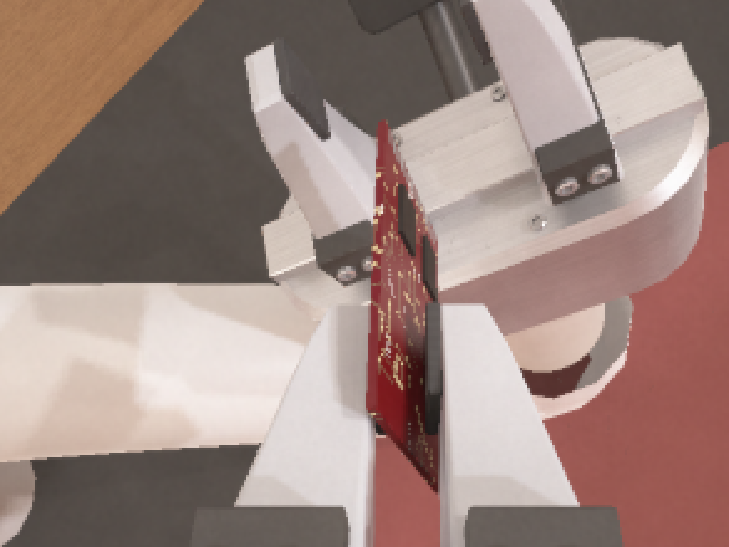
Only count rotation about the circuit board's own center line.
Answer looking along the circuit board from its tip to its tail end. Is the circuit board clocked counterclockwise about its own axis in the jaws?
no

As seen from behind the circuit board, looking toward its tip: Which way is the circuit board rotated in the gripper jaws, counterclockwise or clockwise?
counterclockwise

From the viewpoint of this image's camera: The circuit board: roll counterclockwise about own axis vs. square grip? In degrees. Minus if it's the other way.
19

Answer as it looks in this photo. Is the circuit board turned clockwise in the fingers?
no
